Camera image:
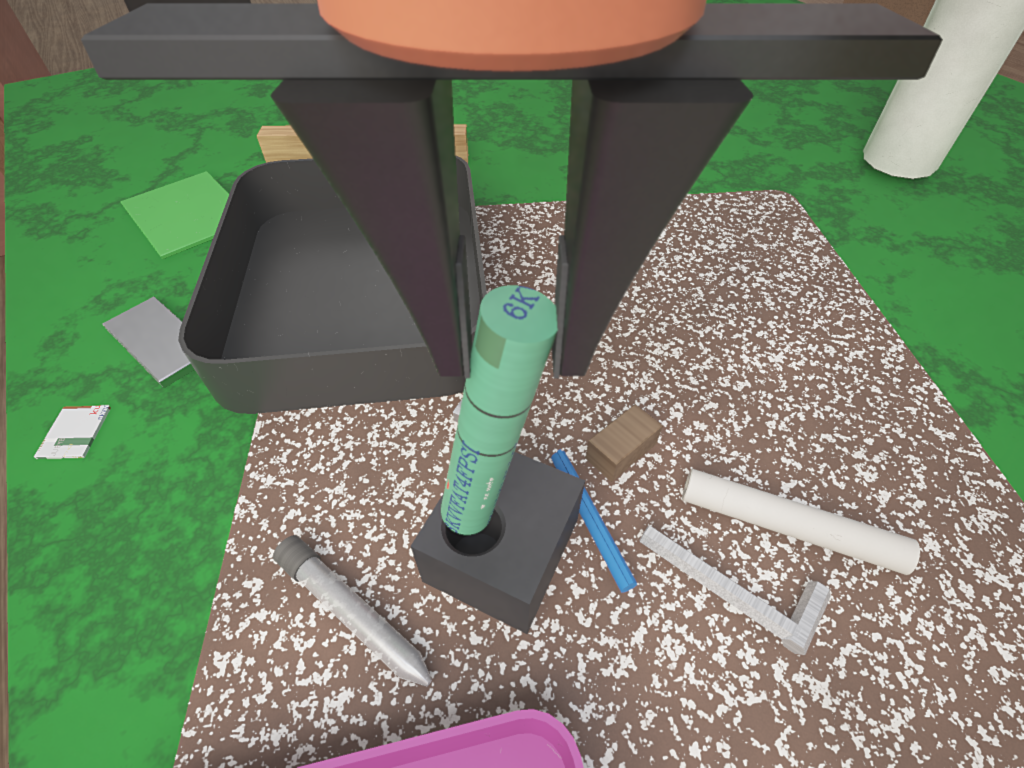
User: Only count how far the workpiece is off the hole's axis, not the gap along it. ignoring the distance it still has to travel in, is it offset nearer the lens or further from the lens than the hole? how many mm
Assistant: nearer the lens, 2.8 mm
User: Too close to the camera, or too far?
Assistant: Too close.
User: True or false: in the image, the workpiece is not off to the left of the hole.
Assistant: False
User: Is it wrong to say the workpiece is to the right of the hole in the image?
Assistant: Yes
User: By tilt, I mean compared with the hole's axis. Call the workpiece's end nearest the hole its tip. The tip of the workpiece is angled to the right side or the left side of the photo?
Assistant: It is angled to the left side.
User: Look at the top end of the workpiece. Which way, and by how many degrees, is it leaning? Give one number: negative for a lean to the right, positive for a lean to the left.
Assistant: -10°
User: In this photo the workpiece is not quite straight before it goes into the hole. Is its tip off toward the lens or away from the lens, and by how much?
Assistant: Away from the lens, 2°
